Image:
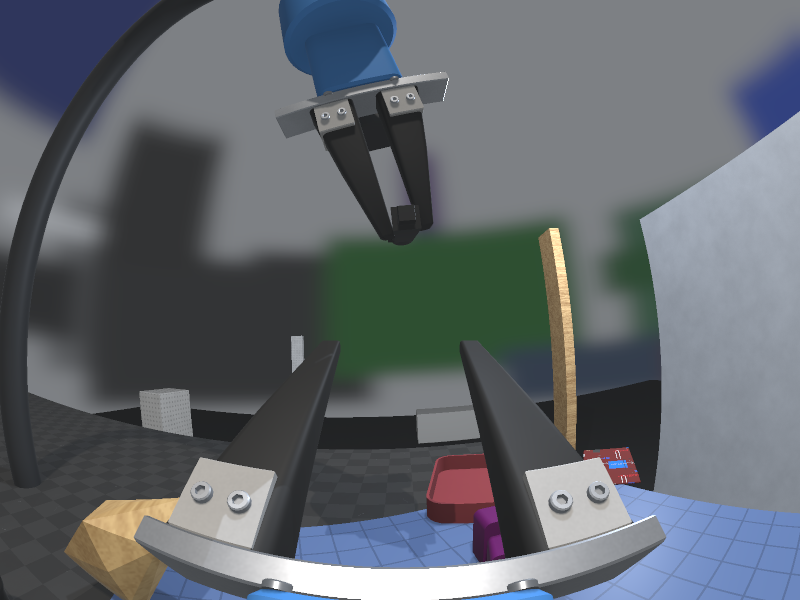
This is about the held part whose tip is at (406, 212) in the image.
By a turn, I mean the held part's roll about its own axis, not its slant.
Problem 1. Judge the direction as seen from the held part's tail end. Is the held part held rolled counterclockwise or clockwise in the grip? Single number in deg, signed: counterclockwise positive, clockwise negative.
+11

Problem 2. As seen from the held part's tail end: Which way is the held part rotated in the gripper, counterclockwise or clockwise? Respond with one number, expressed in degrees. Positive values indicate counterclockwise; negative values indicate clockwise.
+11

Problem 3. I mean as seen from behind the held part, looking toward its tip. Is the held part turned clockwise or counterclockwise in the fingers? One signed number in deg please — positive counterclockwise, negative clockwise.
+11

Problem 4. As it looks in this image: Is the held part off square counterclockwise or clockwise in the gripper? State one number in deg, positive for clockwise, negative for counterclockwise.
+11

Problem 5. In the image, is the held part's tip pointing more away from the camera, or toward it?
toward
